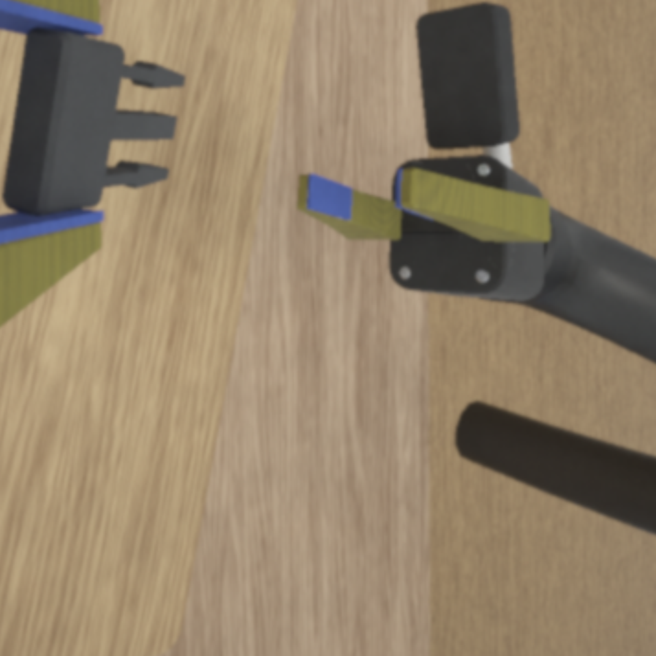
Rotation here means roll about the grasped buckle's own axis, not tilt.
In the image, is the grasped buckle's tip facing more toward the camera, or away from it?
Away

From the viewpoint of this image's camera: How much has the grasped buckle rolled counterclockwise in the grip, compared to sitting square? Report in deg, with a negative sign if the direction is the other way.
-11

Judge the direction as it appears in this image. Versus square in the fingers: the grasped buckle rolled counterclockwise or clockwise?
Clockwise

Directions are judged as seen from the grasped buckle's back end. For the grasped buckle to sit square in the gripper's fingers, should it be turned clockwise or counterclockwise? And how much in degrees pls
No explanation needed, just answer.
11° counterclockwise

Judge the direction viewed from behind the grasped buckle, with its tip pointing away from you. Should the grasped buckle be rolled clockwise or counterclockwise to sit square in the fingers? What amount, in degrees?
11° counterclockwise
